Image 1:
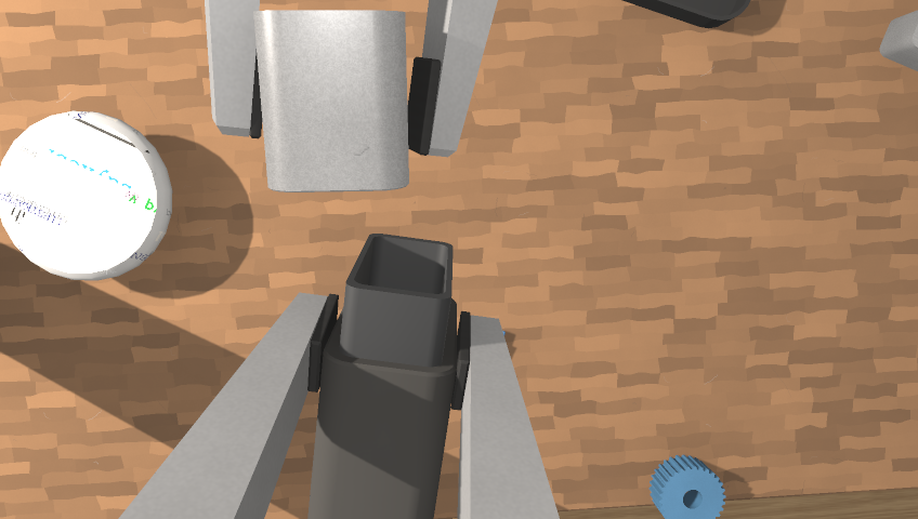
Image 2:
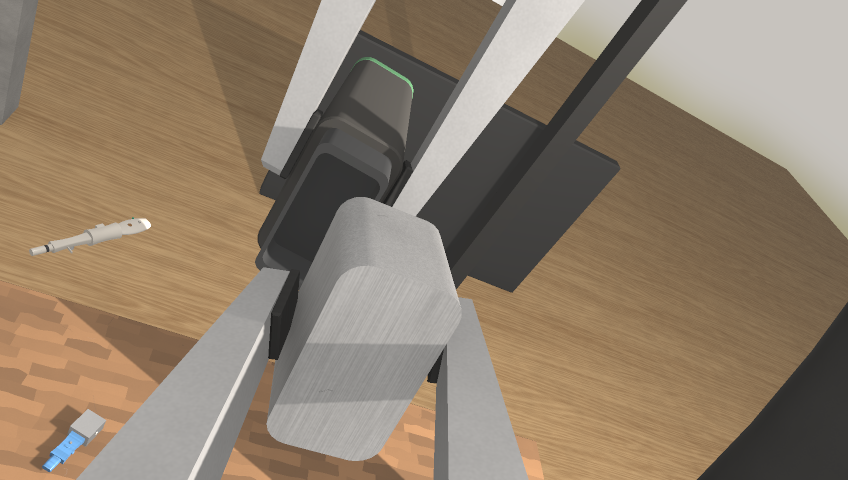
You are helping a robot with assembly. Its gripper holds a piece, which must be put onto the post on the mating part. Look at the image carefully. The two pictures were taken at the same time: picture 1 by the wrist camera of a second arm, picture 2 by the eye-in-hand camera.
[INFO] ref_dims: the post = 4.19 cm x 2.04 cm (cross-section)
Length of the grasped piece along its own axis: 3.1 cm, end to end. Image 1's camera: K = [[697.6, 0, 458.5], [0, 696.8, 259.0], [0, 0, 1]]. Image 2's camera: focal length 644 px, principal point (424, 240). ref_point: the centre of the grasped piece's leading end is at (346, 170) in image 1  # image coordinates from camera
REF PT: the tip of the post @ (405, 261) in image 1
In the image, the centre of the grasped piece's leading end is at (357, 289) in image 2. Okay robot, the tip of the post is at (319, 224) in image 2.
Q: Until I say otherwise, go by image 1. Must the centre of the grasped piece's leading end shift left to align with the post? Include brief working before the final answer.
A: Leading end at (346, 170), post at (405, 261)
Gap along the axis ≈ 17.6 mm
Pushed straight on, it lands at (338, 249)
Its miss has a component of 67.9 px left
Scale that way ≈ 4.63 px/mm
Offset = 67.9 / 4.63 = 14.7 mm
Final answer: no
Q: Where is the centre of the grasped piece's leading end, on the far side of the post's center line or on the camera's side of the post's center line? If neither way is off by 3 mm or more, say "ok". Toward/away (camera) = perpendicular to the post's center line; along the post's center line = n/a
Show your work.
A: Image 1: leading end at (346, 170), post at (405, 261)
Image 2: leading end at (357, 289), post at (319, 224)
Let g be the gap along the axis, d the offset away from image 1's camera, and s the offset to the right in image 1
s ≈ -14.7 mm
In image 1 it looks 17.7 mm out along the axis: 0.96 g + 0.29 d + 0.01 s = 17.7
In image 2 it looks 11.6 mm out along the axis: 0.43 g + 0.9 d - 0.04 s = 11.6
Solving: g = 17.4 mm, d = 3.9 mm
Final answer: far side
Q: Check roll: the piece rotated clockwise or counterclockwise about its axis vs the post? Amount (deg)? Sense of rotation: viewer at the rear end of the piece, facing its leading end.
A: counterclockwise, 5°
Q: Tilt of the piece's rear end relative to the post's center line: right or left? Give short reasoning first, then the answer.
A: Leading end at (346, 170)
30 mm back along its center line: (339, 20)
If it were straight, that would be at (360, 22)
The difference has a component of 21.8 px left
At about 5.09 px/mm, that's 21.8 / 5.09 = 4.3 mm
Its rear end leans asin(4.3 / 30) = 8° that way, so its leading end points right
Final answer: left
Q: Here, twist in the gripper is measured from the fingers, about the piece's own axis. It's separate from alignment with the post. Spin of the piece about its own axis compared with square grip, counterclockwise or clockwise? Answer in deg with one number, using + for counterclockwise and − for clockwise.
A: -18
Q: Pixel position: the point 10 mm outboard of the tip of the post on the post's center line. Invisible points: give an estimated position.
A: (411, 217)
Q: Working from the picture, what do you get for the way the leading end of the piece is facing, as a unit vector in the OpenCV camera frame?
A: [0.00, 0.96, 0.29]
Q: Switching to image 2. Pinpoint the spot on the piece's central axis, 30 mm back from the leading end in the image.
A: (361, 369)
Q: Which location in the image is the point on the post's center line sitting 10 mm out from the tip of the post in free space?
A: (313, 239)
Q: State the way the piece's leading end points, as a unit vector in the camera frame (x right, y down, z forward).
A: [-0.11, -0.48, 0.87]
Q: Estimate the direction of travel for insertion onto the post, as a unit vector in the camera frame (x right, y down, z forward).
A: [0.01, -0.42, 0.91]
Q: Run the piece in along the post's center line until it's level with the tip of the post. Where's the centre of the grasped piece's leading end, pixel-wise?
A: (364, 258)
